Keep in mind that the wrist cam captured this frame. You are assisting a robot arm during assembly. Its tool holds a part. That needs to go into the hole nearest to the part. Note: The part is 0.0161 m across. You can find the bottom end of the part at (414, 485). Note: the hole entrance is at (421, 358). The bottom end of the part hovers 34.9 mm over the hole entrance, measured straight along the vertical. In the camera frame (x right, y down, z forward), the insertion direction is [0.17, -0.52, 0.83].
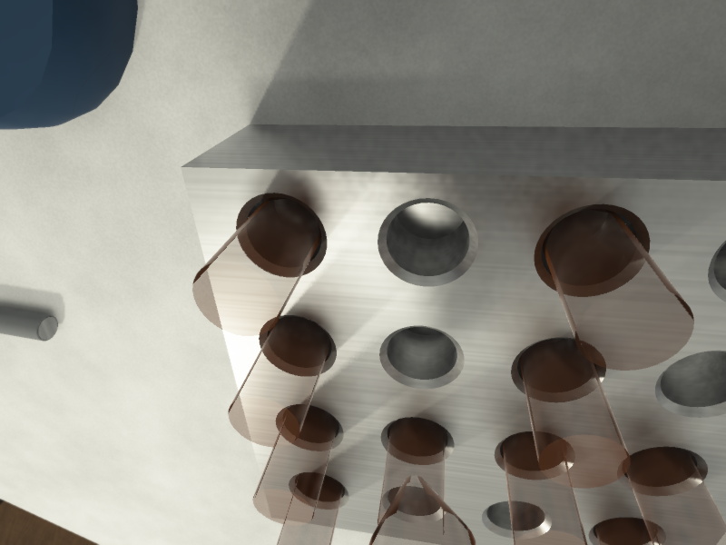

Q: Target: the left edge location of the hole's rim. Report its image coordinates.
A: (386, 355)
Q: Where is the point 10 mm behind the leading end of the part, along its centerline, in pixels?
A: (419, 529)
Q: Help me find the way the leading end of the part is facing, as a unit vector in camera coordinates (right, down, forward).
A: [0.03, -0.23, 0.97]
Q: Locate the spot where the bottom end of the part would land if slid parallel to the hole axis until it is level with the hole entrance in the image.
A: (424, 353)
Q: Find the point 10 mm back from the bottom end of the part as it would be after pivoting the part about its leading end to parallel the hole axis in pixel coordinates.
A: (410, 542)
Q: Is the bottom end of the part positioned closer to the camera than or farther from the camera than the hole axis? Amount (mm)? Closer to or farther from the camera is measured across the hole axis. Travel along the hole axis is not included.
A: closer, 1.8 mm
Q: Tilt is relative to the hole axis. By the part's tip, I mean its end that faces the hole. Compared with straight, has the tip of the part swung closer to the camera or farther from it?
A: farther
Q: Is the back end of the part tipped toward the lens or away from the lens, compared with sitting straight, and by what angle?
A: Toward the lens, 19°
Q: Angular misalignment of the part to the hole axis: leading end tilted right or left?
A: left
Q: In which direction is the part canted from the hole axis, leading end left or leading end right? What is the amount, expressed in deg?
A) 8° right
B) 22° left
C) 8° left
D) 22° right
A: C
